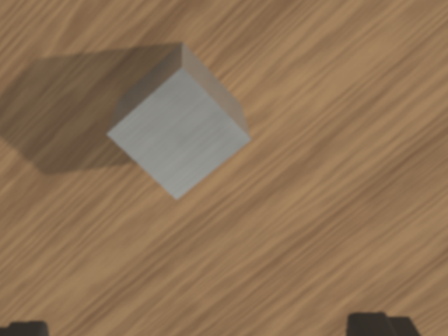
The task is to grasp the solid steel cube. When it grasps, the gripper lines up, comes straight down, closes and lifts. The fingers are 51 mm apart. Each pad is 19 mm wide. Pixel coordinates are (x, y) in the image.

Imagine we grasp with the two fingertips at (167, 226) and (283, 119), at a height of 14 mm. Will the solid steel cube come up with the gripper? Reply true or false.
false
